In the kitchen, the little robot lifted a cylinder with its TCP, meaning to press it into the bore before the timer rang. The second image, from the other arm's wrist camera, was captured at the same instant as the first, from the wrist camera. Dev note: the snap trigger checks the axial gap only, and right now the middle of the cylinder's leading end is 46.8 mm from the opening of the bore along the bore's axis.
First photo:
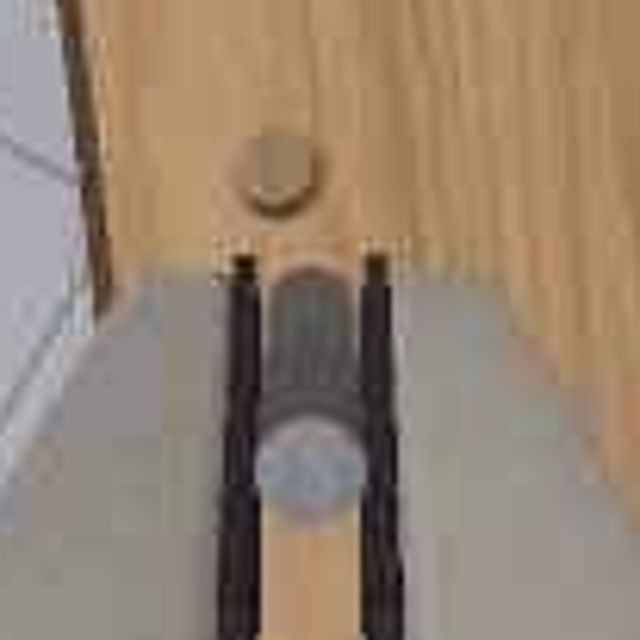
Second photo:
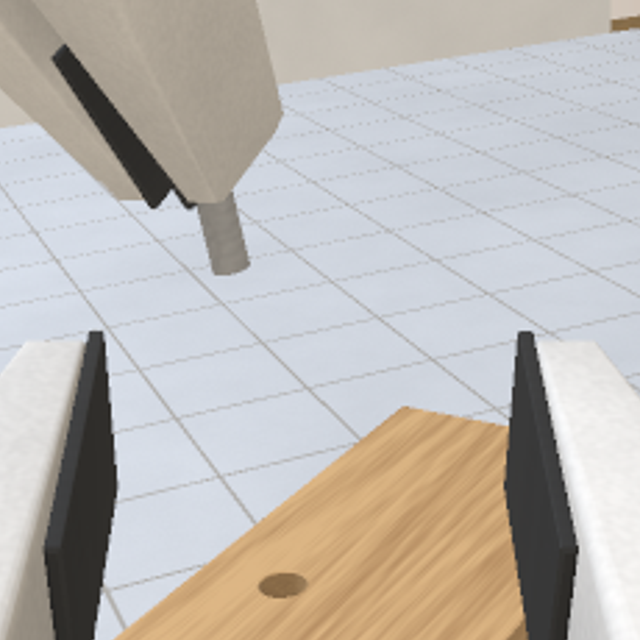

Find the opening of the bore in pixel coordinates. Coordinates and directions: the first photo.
[280, 175]
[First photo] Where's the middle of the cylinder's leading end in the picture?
[310, 309]
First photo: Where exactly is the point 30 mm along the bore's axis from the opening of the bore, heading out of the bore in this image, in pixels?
[327, 238]
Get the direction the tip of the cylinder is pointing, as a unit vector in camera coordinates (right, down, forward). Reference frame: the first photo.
[0.00, -0.16, 0.99]
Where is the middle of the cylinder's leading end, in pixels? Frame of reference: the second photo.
[231, 268]
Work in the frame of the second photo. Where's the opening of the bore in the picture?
[283, 584]
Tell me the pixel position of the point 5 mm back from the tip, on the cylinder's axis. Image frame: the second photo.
[222, 233]
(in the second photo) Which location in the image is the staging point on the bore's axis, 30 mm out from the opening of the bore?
[265, 387]
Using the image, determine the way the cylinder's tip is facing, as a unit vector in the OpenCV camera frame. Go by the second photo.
[0.21, 0.94, 0.28]
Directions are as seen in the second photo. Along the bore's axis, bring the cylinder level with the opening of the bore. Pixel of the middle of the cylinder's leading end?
[261, 582]
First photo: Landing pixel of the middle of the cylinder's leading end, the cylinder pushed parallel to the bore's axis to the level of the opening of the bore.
[242, 193]
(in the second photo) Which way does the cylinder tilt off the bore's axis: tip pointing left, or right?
right
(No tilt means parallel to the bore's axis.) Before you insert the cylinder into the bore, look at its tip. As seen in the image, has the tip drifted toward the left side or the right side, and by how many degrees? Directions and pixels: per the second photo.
The right side, 8 degrees
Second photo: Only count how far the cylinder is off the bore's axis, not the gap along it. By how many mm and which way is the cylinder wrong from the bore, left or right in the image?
3.0 mm left
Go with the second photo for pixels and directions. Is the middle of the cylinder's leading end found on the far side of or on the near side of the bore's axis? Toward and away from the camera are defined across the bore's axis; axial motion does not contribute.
far side
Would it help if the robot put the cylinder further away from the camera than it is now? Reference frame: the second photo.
No
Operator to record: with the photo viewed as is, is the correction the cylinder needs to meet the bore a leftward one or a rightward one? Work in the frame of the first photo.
Rightward
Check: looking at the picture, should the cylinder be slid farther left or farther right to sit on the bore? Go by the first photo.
Farther right
